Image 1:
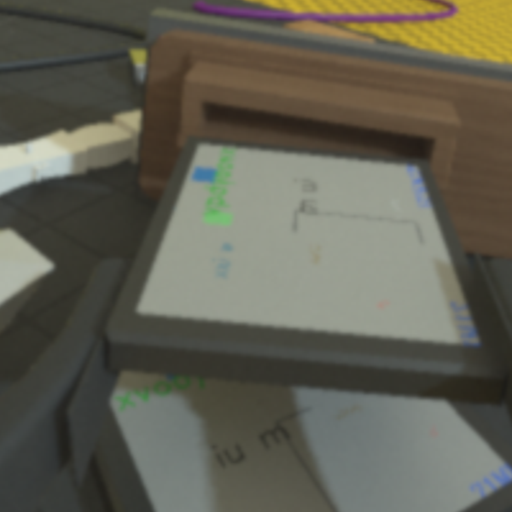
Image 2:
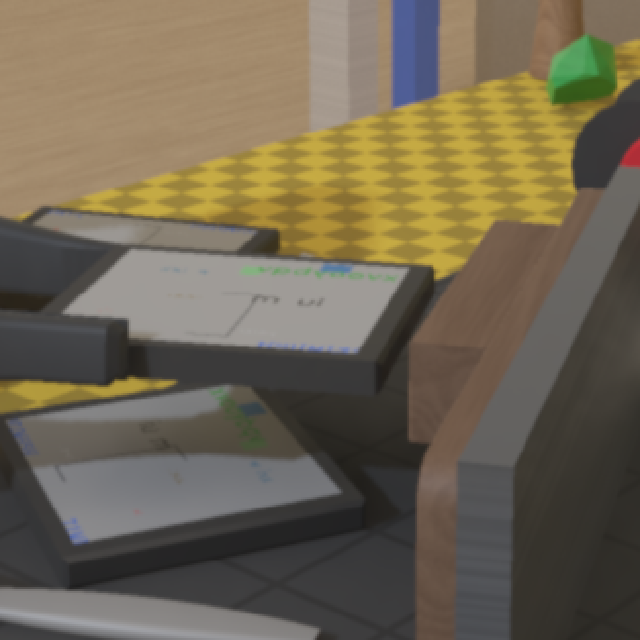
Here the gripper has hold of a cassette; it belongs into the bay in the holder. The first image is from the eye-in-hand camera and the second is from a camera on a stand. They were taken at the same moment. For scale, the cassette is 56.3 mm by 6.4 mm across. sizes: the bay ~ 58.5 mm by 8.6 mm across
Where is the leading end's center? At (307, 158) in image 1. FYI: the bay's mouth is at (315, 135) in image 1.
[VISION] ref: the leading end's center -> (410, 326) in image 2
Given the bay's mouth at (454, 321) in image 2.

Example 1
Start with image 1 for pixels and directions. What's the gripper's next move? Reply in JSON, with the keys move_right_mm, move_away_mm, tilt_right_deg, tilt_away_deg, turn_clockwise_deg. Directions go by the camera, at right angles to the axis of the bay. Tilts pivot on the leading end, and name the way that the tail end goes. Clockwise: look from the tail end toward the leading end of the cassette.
{"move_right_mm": 1.3, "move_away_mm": -2.3, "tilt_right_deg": -4, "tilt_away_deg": 0, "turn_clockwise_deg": 2}
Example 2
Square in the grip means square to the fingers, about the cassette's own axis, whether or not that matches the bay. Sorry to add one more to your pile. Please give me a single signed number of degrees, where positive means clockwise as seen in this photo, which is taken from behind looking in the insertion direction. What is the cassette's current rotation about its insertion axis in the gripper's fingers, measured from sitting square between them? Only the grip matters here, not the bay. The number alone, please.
6
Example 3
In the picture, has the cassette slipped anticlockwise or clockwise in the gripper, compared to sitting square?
clockwise
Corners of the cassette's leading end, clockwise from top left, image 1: (192, 138), (422, 161), (419, 179), (191, 155)
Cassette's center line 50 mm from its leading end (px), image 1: (307, 293)
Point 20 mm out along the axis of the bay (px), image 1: (310, 171)
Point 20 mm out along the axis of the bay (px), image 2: (352, 311)
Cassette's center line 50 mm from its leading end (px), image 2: (153, 308)
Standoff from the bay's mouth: 9.0 mm
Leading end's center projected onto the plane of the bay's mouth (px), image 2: (456, 330)
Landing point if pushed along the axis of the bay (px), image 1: (309, 143)
